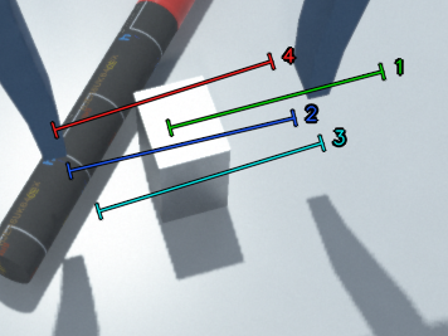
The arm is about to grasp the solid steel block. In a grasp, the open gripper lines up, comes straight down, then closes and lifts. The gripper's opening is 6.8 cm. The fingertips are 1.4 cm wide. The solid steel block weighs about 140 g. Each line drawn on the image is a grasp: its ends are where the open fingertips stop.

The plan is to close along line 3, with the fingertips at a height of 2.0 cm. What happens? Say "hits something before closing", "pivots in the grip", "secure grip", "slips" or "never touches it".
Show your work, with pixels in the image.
Open fingertips: (98, 211) and (321, 143)
Way in: clear.
The fingers overlap it by 1.2 cm from their tips.
Width at the pads: 2.0 cm
Once gripped, the pads press on it head-on.
Weight: about 140 g
Center of mass: (182, 151), 1.1 cm horizontally from the middle of where it's gripped
The pads can hold that.
Answer: secure grip
